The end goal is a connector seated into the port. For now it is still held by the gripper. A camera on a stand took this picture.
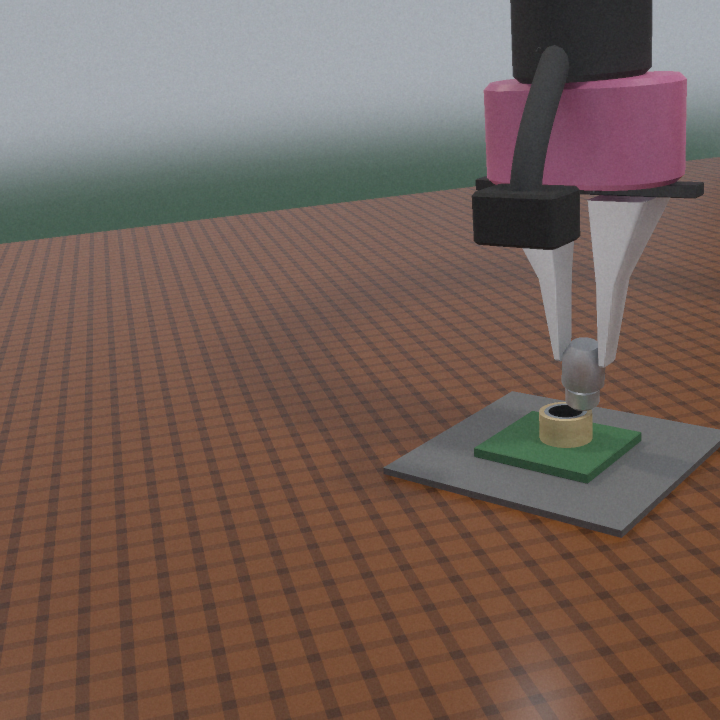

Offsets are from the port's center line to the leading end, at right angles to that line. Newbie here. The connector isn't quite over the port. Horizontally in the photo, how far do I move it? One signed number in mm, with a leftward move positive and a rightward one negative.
+8.6 mm
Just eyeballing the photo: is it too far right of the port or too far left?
It's too far right.
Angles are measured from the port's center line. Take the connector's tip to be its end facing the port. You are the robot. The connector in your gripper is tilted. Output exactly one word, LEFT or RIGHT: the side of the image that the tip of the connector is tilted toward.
LEFT
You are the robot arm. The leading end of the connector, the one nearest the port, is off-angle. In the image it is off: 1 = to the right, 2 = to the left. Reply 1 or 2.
2
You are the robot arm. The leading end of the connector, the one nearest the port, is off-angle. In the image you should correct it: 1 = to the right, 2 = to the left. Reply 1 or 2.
1
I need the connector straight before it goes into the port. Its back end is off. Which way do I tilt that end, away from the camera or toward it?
Away from the camera.
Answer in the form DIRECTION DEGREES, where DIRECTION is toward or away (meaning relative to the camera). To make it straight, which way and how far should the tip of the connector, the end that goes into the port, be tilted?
toward 12
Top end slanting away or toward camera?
toward
